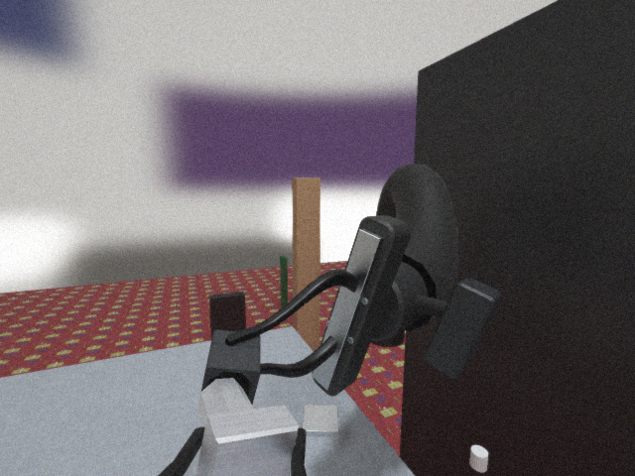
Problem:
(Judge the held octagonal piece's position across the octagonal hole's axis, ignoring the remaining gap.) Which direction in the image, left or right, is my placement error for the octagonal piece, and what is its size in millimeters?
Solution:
Left, 3.2 mm
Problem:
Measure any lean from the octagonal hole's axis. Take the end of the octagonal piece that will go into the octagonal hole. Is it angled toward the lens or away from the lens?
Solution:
Away from the lens
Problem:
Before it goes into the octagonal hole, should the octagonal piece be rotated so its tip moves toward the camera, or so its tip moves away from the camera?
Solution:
It should be rotated so its tip moves toward the camera.
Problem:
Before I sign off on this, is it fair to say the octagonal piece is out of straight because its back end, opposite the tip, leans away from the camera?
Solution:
No
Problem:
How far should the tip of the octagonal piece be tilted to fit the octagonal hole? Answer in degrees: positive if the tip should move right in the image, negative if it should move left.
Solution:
+17°
